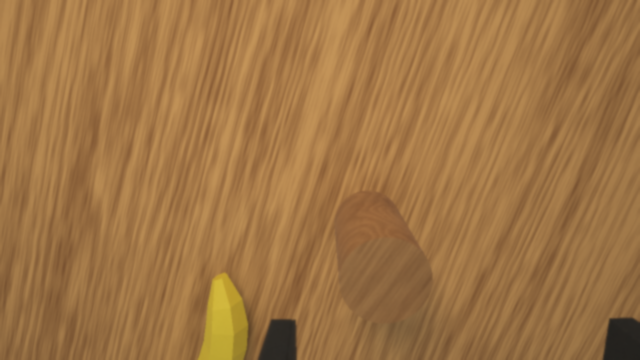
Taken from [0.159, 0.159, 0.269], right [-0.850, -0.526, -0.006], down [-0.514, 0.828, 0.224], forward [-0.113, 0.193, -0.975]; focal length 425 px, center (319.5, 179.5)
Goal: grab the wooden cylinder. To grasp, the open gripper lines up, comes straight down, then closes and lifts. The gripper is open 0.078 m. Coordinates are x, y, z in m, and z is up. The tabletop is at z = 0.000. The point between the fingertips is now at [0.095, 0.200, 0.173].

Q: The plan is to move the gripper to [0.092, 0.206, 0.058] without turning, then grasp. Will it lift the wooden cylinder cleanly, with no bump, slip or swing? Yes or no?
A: Yes
